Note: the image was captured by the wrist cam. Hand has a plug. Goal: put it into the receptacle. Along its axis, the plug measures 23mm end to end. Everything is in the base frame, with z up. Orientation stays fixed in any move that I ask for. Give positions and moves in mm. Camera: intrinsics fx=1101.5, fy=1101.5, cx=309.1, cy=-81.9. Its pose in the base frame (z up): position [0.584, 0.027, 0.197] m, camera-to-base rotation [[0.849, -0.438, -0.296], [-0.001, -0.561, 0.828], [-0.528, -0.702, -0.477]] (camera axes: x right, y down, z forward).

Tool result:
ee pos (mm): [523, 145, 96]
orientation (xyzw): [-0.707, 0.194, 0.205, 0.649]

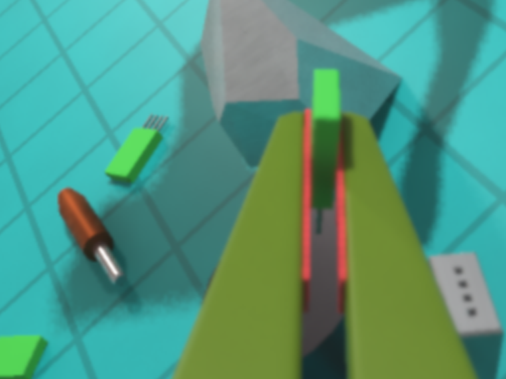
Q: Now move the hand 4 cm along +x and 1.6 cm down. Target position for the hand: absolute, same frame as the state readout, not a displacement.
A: [563, 145, 80]
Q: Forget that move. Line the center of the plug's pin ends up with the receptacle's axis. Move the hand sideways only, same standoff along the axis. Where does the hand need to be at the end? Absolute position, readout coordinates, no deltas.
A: [541, 133, 85]
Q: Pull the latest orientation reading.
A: [-0.707, 0.194, 0.205, 0.649]
